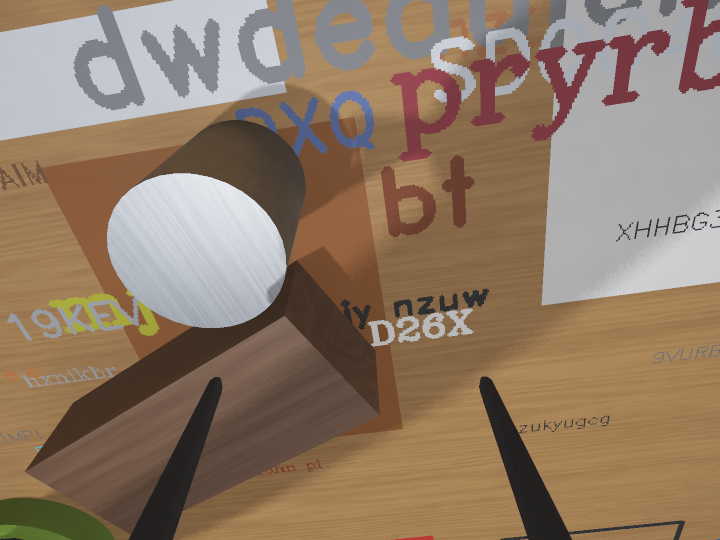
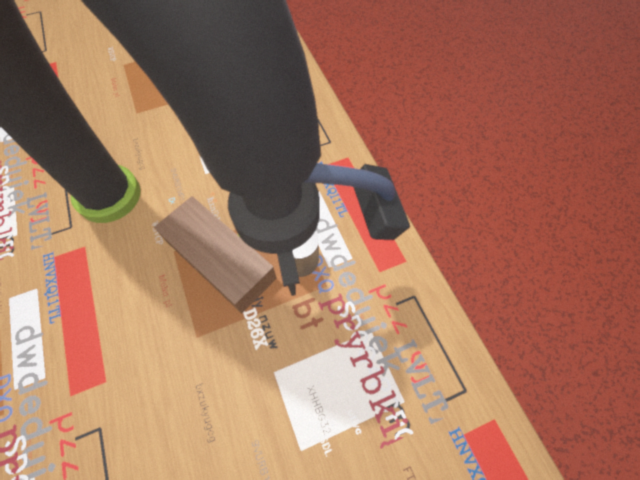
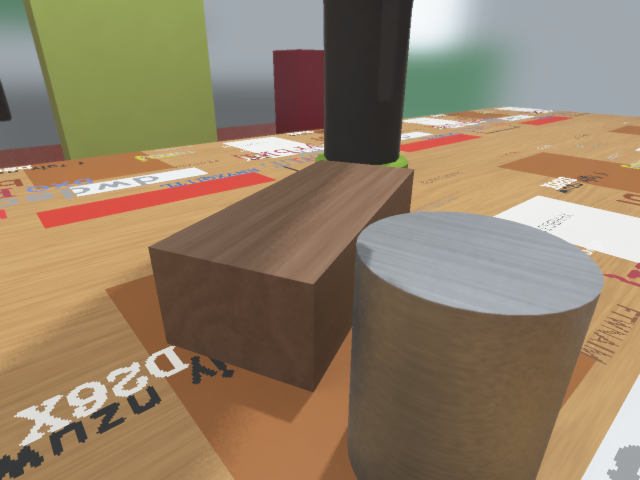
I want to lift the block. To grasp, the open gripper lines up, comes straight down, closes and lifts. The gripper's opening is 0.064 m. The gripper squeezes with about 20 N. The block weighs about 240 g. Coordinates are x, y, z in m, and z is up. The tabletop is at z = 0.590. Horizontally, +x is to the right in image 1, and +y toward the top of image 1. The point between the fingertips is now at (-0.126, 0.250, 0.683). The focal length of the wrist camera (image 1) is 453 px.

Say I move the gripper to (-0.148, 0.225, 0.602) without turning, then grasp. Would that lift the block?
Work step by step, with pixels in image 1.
Open fingertips: (225, 290) and (374, 290)
Their height above the table: 0.012 m
Way in: clear.
The fingers overlap it by 0.029 m from their tips.
They meet a corner or a slope.
That's too steep for friction to hold.
Answer: No

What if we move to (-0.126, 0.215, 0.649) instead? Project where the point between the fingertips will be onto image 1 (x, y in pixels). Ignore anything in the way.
(352, 385)

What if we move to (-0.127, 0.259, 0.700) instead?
(346, 409)

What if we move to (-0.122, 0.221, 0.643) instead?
(362, 362)

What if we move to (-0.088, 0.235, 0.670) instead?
(483, 387)

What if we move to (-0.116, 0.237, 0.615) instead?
(378, 281)

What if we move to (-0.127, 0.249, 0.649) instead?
(348, 306)

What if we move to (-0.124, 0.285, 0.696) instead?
(360, 294)

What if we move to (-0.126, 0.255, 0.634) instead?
(351, 267)
